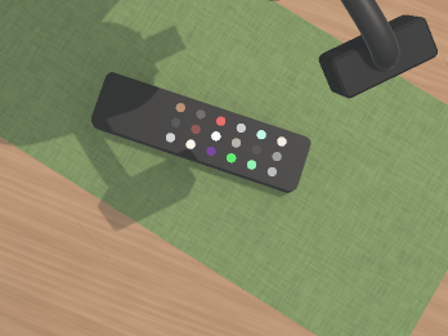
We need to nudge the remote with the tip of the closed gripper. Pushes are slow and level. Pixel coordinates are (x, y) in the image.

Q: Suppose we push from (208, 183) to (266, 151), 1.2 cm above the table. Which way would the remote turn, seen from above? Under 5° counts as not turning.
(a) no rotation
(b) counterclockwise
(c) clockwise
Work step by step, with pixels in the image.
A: In the image, it goes mostly right.
The center of mass is at (200, 132).
The push's line passes below the center of mass.
Pushing right, below the center of mass, turns it counterclockwise.
Answer: b
